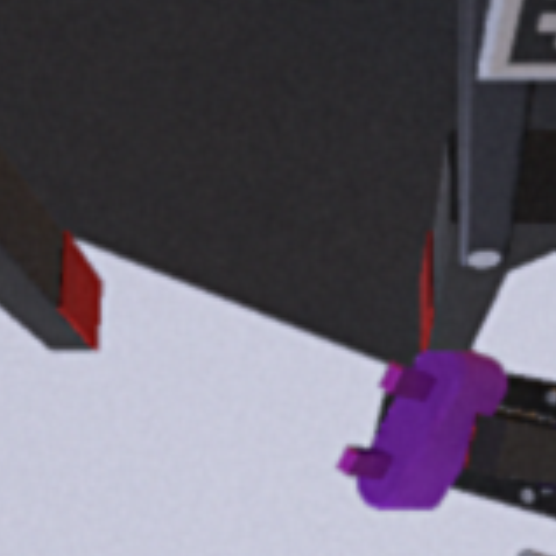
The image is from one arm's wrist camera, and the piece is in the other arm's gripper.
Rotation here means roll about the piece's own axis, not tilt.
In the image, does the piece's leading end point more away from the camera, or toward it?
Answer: Toward
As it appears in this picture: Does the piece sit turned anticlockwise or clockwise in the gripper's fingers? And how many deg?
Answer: 19° clockwise
